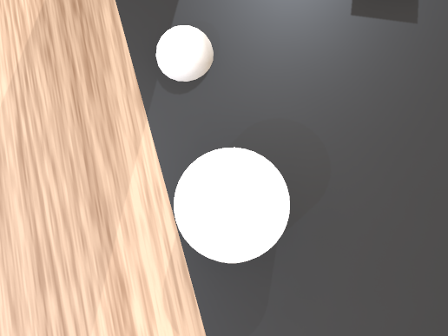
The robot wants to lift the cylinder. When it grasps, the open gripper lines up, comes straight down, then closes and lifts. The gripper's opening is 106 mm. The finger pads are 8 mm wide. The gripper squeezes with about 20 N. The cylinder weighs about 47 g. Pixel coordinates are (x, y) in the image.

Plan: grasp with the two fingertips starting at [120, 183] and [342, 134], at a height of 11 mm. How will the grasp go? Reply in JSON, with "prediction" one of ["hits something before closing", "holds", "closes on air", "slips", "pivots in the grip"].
{"prediction": "slips"}
